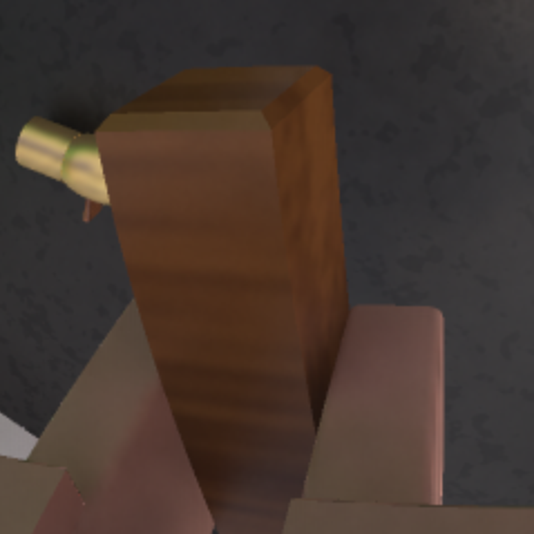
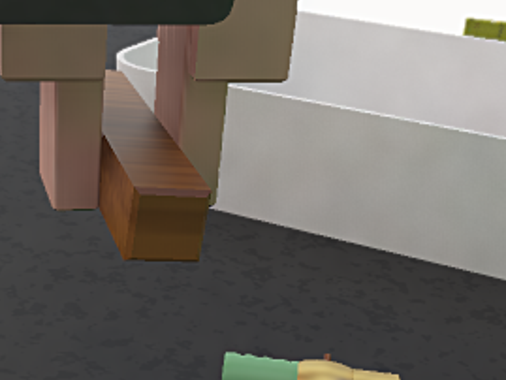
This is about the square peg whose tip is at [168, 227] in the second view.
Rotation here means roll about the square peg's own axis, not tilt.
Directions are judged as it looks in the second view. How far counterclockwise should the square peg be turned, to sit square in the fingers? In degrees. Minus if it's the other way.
4

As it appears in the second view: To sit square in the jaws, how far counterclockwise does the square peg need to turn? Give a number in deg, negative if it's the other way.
4
